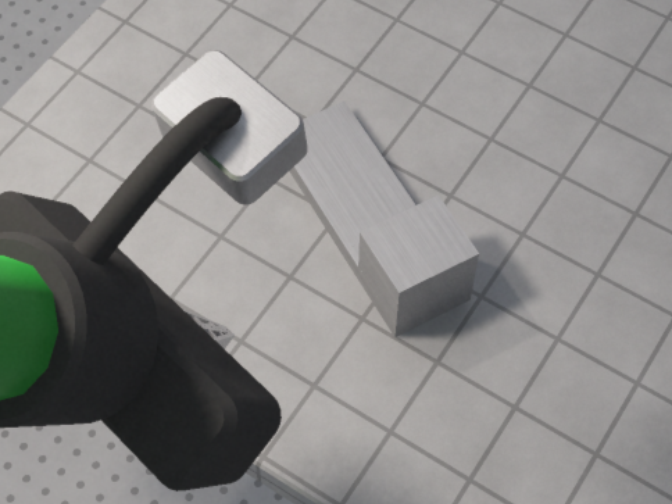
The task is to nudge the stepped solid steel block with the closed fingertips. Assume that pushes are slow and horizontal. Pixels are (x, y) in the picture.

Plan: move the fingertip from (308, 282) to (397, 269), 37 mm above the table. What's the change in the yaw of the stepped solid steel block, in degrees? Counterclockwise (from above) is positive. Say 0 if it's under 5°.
13
